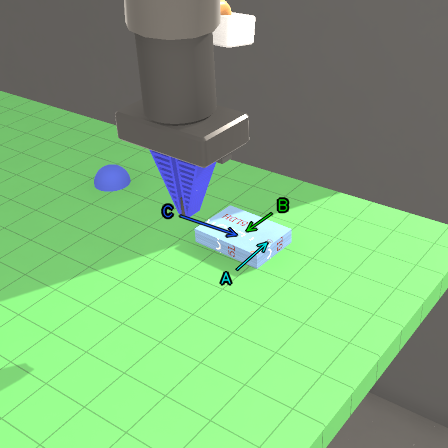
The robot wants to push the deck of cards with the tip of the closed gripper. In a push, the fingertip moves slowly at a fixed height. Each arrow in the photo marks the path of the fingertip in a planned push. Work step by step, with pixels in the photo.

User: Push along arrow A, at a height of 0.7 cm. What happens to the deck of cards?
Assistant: Center of mass: [243, 235]
Path: [237, 269] to [266, 243]
Looking along the push, its line passes 2.8 cm right of the center of mass.
Pushing on the right turns it counterclockwise.
Answer: It slides, and turns counterclockwise by about 35° (seen from above).
